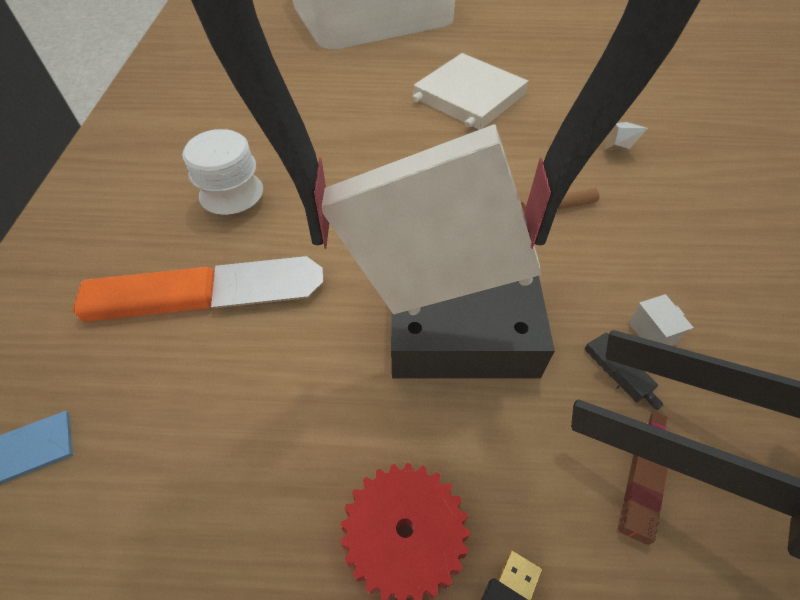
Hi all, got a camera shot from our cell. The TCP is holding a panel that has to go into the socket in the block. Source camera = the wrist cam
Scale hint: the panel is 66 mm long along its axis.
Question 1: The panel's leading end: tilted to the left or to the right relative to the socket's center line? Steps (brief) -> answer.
Leading end at (468, 296)
50 mm back along its center line: (422, 204)
If it were straight, that would be at (486, 204)
The difference has a component of 63.7 px to the left
At about 3.06 px/mm, that's 63.7 / 3.06 = 20.8 mm
Its top leans asin(20.8 / 50) = 25° that way, so its leading end points to the right
=> Right
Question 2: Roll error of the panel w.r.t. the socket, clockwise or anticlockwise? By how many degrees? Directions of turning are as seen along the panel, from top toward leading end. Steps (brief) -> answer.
Across its leading end, its midline runs from (409, 312) to (532, 279)
Matched to the socket, that would run from (409, 312) to (532, 279)
So it's rolled about 0°
=> 0°
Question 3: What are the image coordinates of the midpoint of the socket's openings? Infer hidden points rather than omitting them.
(468, 327)
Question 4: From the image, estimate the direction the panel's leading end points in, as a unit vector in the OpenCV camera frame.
[0.40, 0.61, 0.68]
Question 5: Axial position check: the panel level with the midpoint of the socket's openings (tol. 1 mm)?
No
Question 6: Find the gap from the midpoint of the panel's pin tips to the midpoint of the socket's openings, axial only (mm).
21.8
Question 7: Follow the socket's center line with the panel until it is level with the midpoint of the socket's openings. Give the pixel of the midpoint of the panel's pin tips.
(463, 326)
